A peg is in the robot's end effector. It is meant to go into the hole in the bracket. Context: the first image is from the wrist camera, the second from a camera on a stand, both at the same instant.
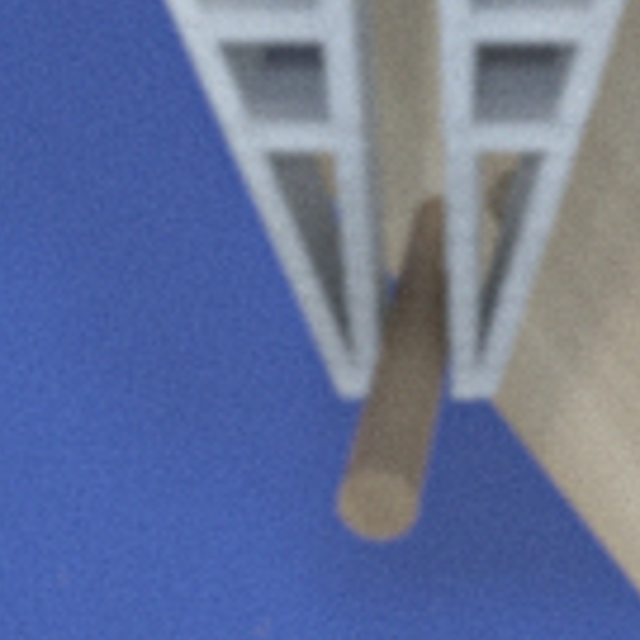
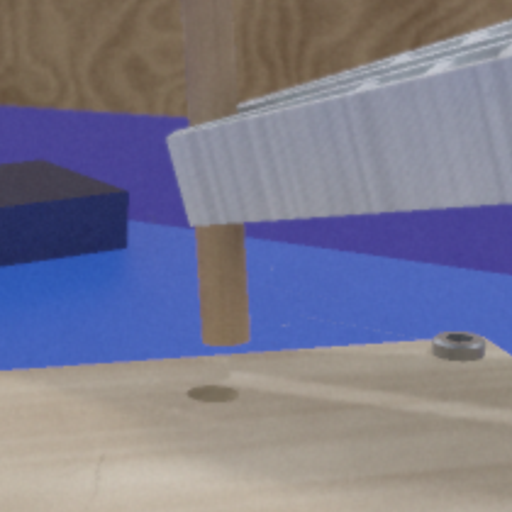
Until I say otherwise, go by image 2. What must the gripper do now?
Tilt the peg's tail end 5° right and 3° towards the camera, pivoting on its leading end. Move the peg 1.2 mm left and 6.0 mm towards the camera. Then slide it straight in.
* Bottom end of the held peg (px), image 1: (444, 224)
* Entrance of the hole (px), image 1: (522, 200)
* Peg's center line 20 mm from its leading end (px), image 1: (416, 342)
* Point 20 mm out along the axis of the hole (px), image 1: (510, 289)
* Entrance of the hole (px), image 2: (213, 393)
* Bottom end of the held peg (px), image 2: (226, 340)
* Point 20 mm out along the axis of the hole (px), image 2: (218, 202)
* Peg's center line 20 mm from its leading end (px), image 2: (215, 148)
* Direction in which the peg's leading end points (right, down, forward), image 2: [0.03, 0.95, 0.32]
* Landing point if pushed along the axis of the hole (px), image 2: (225, 376)
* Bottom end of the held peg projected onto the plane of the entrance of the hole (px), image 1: (448, 208)
